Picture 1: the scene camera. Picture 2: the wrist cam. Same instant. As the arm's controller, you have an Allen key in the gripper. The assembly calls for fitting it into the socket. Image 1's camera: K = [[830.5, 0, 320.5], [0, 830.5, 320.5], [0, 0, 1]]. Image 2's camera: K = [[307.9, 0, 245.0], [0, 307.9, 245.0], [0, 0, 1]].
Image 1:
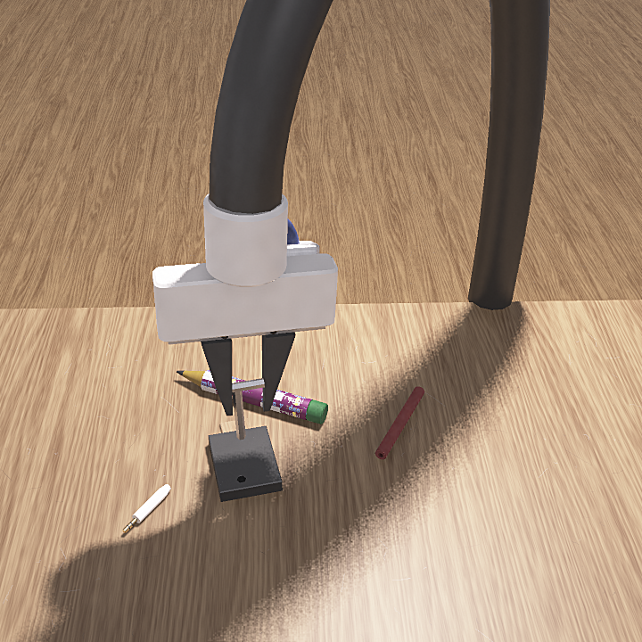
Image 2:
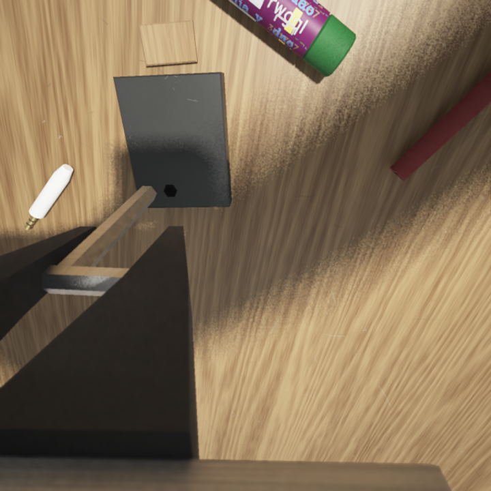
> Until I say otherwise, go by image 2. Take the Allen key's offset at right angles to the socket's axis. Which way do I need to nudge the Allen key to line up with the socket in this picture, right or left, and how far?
Left, 2.7 mm
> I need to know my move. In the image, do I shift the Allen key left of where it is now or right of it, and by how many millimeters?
Left of it, 2.7 mm
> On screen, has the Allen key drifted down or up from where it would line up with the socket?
Up
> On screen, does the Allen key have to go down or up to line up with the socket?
Down
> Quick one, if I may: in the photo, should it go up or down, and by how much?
Down, 10.4 mm
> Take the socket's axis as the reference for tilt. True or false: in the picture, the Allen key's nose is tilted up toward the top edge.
True
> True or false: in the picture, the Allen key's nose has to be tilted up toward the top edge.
False
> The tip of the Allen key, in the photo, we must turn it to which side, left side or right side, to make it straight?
left
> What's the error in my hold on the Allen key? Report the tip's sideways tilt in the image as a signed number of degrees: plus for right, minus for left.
2°
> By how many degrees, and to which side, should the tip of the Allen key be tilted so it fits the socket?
2° to the left
